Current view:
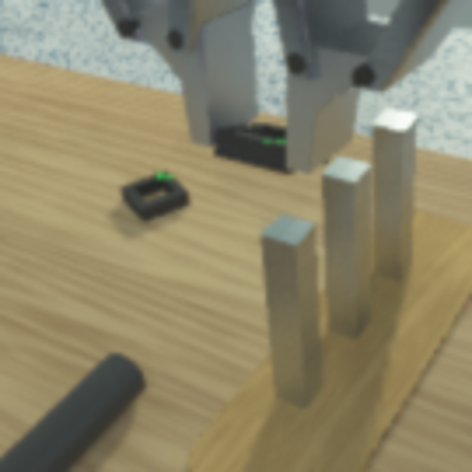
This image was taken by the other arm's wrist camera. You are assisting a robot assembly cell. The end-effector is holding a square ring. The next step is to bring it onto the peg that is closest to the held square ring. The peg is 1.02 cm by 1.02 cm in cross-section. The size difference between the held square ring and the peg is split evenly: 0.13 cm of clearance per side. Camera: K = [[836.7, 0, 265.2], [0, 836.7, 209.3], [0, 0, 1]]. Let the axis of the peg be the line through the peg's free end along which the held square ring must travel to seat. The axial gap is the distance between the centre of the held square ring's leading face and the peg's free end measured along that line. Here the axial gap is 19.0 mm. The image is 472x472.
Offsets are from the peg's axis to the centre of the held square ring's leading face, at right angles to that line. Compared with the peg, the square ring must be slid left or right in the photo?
Right
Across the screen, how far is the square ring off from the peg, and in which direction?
2.7 mm to the left
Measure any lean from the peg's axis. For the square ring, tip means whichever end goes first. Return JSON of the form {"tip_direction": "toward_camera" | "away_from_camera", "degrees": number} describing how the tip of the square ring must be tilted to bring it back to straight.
{"tip_direction": "away_from_camera", "degrees": 17.6}
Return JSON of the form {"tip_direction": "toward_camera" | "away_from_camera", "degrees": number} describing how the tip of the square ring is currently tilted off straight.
{"tip_direction": "toward_camera", "degrees": 17.6}
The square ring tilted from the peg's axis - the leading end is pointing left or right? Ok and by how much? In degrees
10.3 degrees left
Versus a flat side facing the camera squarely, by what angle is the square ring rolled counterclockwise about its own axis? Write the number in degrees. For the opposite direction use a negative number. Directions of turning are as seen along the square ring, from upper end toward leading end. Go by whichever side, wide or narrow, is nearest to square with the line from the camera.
-31.2
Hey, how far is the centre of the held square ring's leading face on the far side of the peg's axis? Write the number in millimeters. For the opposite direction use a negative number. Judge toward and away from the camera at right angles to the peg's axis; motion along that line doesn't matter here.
+2.1
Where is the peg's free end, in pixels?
(288, 228)
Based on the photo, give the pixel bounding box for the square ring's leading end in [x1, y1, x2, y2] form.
[211, 146, 331, 175]
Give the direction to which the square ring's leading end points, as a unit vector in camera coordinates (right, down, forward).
[-0.11, 0.96, 0.27]
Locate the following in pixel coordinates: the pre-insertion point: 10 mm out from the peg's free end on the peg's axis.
(286, 195)
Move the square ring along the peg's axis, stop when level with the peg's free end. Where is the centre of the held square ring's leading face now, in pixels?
(277, 224)
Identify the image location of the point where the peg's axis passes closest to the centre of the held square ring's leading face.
(284, 163)
